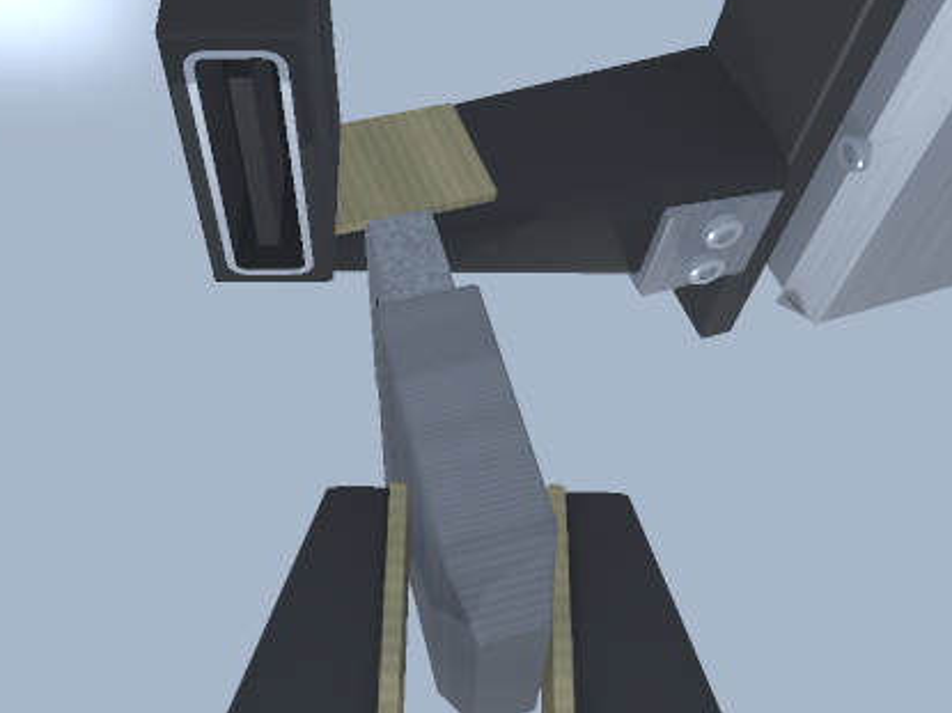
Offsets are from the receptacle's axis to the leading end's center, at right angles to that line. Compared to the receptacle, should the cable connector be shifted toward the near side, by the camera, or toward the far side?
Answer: Toward the near side, 20.2 mm.

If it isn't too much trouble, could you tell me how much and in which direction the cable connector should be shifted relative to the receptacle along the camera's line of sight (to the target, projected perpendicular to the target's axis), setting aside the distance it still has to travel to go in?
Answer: 20.2 mm toward the camera

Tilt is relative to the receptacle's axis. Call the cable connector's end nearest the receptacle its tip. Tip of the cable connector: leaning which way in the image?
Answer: Left

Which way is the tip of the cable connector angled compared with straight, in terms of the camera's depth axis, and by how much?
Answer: Away from the camera, 2.0°

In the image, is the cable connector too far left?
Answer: No

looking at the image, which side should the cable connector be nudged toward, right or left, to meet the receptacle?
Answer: left
